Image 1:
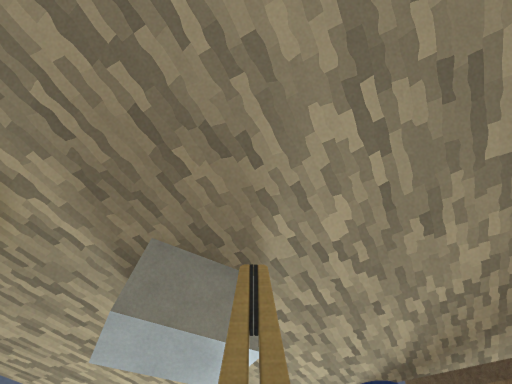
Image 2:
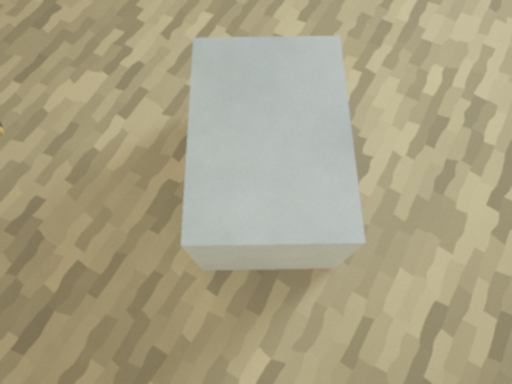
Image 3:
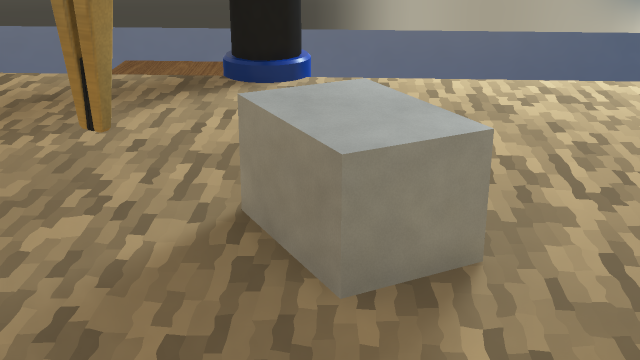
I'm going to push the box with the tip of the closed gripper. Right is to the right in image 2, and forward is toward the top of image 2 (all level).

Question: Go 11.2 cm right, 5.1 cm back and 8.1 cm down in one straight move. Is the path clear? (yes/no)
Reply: no
